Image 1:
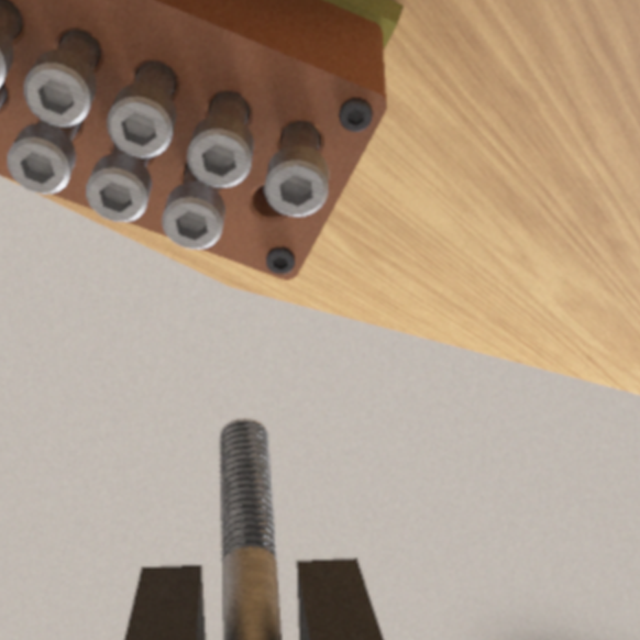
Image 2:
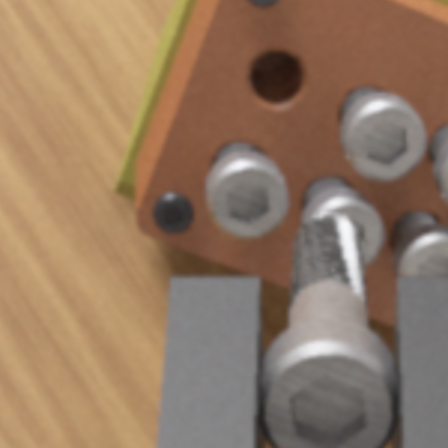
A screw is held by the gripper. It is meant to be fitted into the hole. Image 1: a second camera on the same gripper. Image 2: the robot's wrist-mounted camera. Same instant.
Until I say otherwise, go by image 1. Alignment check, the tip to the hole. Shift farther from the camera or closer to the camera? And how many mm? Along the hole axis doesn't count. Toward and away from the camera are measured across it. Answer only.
4.5 mm farther
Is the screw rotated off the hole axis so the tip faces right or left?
left
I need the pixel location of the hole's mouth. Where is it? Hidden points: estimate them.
(271, 202)
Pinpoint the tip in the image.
(243, 434)
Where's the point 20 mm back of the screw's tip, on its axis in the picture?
(248, 535)
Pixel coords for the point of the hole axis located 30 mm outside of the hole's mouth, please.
(261, 284)
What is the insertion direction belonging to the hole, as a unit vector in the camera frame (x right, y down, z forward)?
[0.09, -0.68, 0.72]
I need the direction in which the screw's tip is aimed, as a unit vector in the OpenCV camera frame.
[-0.03, -0.69, 0.73]
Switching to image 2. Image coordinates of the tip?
(328, 244)
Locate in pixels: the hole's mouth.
(277, 78)
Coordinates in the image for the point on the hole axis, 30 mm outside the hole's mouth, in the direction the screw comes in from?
(294, 119)
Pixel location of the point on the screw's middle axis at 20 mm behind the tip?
(328, 300)
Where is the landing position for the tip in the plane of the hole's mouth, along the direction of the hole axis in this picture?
(274, 106)
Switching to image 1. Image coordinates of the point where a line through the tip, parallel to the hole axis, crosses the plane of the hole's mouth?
(273, 185)
